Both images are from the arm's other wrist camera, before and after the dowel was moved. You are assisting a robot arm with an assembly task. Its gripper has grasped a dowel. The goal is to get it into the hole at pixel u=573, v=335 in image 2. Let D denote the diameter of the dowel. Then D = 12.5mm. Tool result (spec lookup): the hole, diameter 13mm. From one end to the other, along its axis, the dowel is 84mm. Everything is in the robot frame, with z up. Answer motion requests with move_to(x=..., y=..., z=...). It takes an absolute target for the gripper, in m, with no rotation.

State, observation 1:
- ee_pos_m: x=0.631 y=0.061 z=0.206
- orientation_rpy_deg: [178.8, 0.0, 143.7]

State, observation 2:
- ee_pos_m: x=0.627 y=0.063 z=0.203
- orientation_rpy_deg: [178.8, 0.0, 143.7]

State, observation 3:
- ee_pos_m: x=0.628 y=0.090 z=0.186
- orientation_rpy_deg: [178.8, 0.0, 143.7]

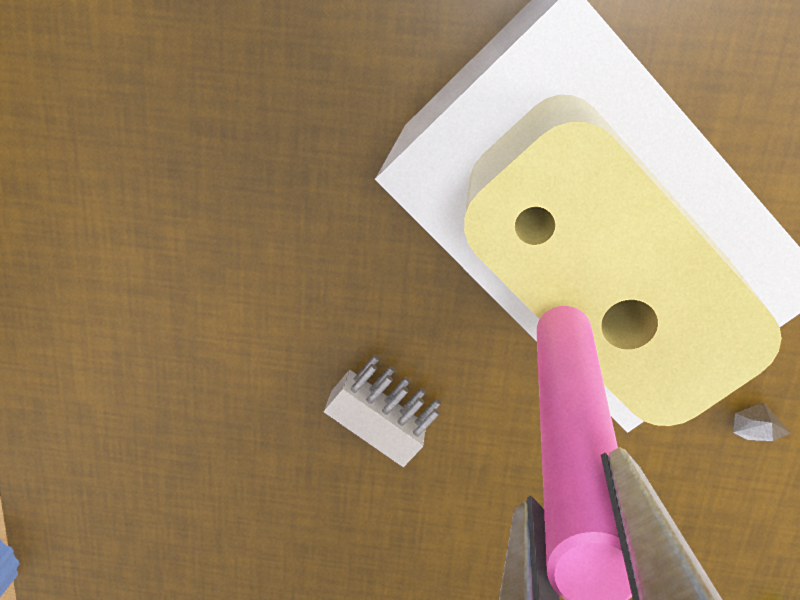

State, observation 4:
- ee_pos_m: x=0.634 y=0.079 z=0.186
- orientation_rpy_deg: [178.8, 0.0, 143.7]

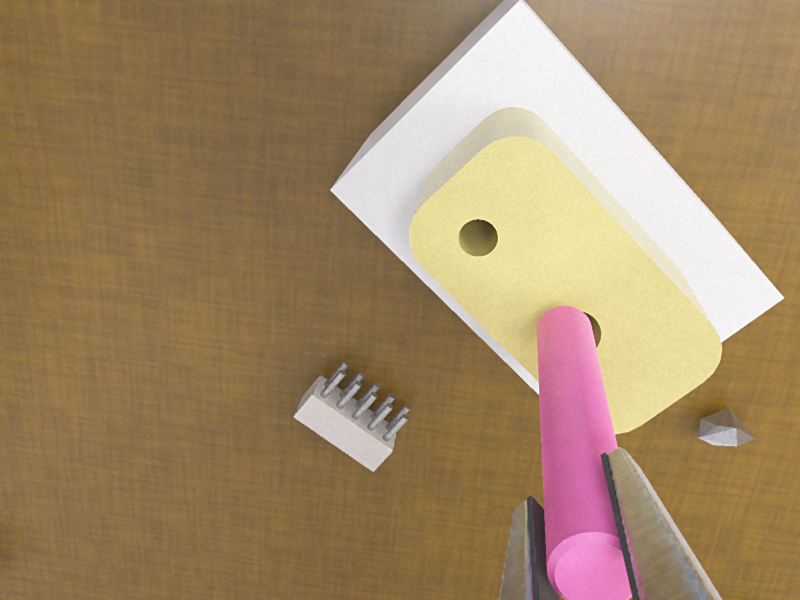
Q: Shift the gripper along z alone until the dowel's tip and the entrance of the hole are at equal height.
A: move_to(x=0.634, y=0.079, z=0.181)
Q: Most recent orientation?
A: [178.8, 0.0, 143.7]
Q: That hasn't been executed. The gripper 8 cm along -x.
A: move_to(x=0.554, y=0.079, z=0.186)
